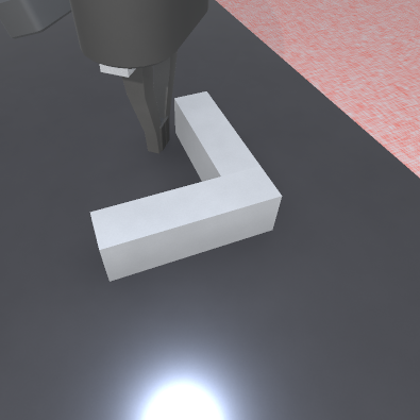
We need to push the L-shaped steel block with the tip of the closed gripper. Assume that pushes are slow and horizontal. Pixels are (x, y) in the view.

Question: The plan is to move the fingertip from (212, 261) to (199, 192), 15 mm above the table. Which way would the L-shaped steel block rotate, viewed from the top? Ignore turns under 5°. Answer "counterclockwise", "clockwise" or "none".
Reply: none
